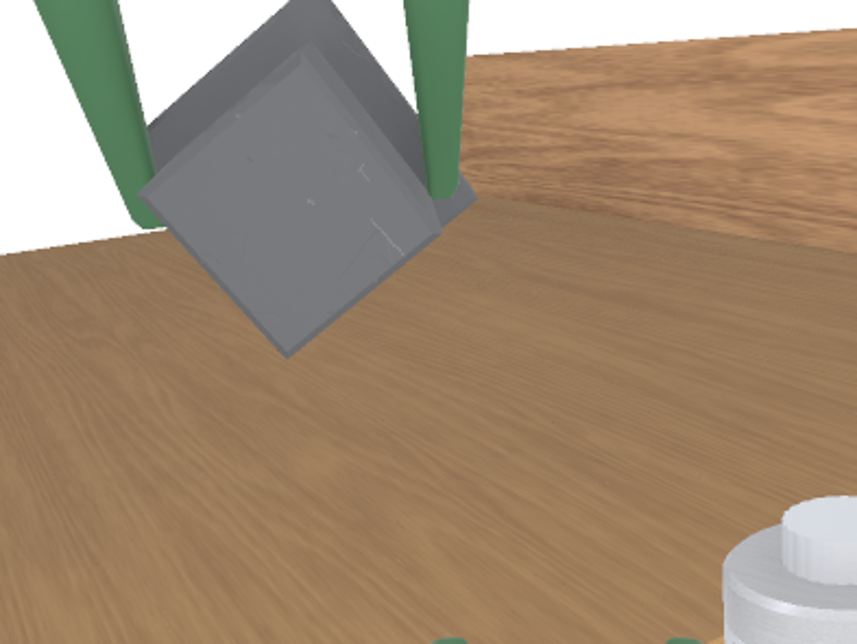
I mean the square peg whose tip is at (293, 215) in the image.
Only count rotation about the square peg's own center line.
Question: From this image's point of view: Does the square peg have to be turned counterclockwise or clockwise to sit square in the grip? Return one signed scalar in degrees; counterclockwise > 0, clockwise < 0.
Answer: -32
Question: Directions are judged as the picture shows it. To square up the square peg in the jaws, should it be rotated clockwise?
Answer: yes
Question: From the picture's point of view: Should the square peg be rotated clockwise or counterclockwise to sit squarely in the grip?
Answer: clockwise
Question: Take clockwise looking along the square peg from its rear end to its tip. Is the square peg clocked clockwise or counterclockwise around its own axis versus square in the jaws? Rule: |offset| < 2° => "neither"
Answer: clockwise
